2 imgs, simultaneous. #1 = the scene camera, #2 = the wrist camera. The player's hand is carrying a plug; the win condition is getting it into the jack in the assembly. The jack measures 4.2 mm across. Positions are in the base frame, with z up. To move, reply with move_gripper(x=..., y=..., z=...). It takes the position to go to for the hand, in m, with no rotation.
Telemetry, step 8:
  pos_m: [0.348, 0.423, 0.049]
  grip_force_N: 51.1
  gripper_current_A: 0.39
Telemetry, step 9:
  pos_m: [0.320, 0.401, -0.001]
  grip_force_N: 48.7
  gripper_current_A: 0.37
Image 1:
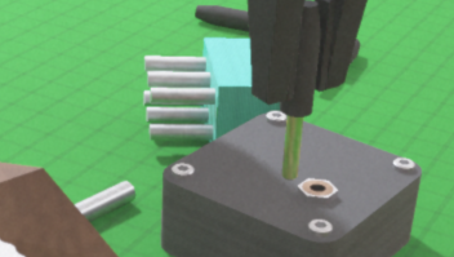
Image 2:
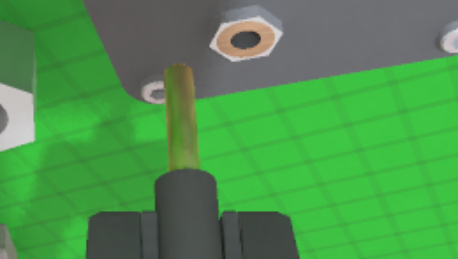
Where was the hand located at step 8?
[0.348, 0.423, 0.049]

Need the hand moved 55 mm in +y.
move_gripper(x=0.320, y=0.456, z=-0.001)

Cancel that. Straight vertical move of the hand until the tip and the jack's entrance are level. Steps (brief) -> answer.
Now at [0.320, 0.401, -0.001]
Move by [0.000, 0.000, -0.005]
x: 0.320 + 0.000 = 0.320
y: 0.401 + 0.000 = 0.401
z: -0.001 - 0.005 = -0.006
=> move_gripper(x=0.320, y=0.401, z=-0.006)
